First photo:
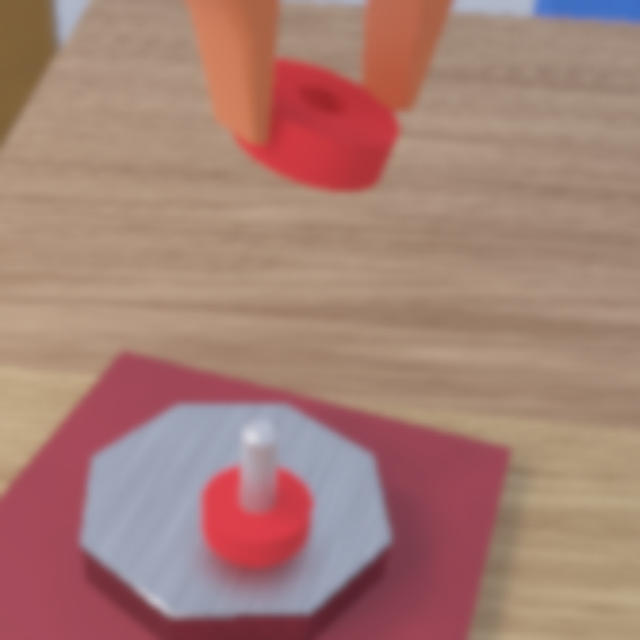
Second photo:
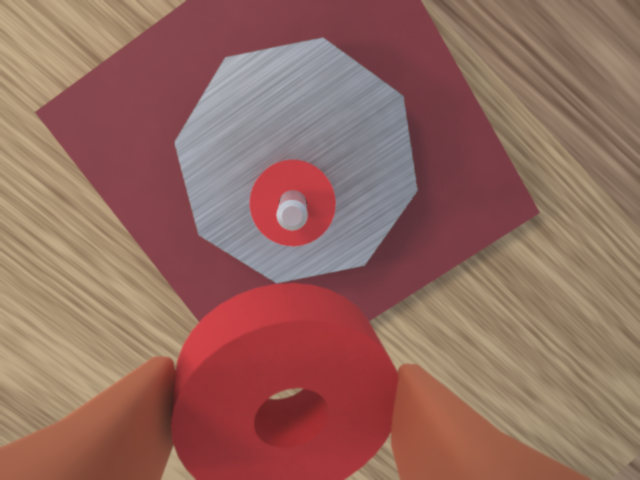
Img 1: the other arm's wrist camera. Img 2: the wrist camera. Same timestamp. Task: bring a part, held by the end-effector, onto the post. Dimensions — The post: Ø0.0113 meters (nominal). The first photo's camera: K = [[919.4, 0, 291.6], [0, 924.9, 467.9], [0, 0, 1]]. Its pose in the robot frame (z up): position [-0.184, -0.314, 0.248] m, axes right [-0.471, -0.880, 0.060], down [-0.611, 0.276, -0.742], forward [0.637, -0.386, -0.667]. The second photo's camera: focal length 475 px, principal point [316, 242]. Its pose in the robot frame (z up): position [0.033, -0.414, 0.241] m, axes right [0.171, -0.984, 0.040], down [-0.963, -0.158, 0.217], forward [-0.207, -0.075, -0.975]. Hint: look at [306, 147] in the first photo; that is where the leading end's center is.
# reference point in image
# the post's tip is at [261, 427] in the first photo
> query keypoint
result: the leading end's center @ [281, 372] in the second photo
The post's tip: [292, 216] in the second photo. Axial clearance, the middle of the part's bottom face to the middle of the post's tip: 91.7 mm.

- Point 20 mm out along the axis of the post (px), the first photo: [263, 373]
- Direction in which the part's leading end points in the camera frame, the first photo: [-0.32, 0.67, 0.67]
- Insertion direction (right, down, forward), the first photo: [-0.06, 0.74, 0.67]
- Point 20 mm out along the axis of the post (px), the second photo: [291, 226]
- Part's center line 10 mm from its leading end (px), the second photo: [290, 412]
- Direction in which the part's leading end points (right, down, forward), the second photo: [-0.22, -0.40, 0.89]
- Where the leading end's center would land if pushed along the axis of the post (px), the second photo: [289, 251]
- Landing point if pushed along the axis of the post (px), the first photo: [284, 453]

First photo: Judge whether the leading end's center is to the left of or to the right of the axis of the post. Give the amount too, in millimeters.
Right, 7 mm

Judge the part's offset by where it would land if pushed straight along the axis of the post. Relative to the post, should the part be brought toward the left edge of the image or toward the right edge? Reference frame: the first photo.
It should be brought toward the left edge.

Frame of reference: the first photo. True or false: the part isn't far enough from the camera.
True

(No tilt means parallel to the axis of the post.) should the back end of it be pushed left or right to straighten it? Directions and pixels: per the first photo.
left

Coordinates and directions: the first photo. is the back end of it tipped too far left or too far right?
right

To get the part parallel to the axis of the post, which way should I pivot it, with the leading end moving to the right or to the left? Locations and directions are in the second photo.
Right
